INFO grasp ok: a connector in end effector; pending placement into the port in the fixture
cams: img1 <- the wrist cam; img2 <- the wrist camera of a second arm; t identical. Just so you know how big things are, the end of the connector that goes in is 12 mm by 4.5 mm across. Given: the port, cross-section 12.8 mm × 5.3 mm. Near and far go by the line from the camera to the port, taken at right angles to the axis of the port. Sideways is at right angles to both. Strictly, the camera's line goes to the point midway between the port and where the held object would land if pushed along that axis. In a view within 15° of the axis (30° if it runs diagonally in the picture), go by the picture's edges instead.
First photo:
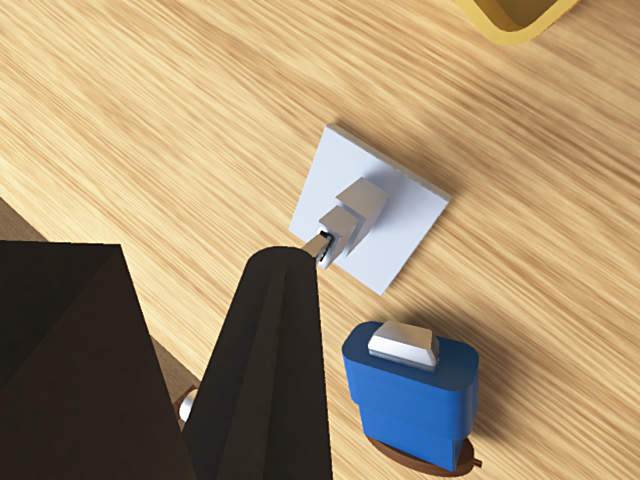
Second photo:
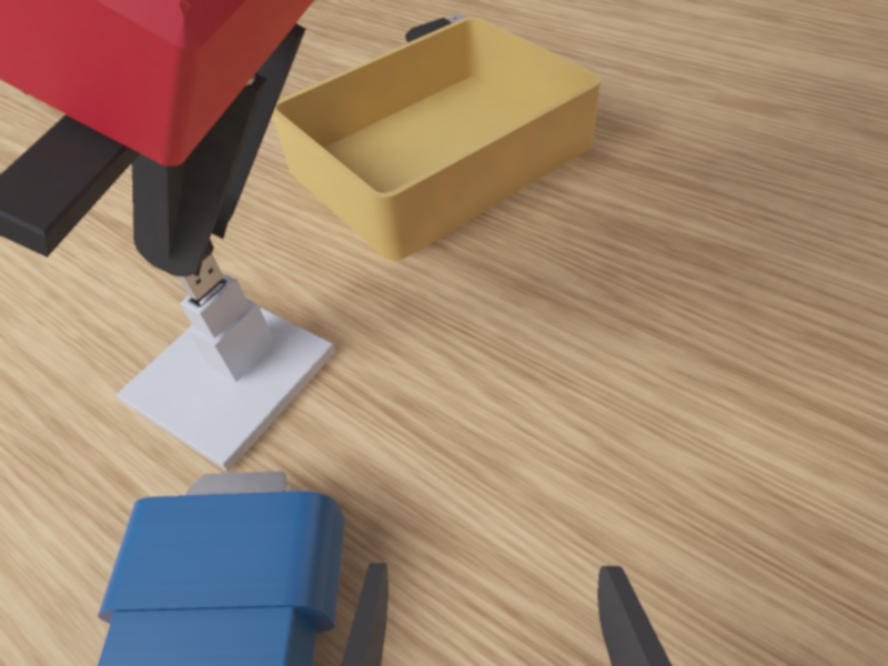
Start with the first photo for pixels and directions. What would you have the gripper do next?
It's lined up and straight, so push it straight in.
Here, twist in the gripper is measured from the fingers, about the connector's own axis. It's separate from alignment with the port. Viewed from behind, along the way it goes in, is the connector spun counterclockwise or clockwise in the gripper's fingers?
clockwise
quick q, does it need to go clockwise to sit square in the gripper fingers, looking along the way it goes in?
no
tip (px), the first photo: (318, 249)
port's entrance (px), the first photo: (321, 246)
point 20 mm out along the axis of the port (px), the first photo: (286, 278)
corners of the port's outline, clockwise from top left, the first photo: (321, 228), (334, 237), (321, 263), (309, 254)
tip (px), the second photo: (206, 286)
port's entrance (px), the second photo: (208, 290)
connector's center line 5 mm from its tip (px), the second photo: (200, 275)
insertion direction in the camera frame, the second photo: [0.07, 0.63, 0.78]
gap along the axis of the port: 2.2 mm
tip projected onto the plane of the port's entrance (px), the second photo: (208, 290)
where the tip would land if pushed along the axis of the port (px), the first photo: (321, 246)
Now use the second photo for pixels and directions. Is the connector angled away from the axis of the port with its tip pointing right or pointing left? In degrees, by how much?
0 degrees
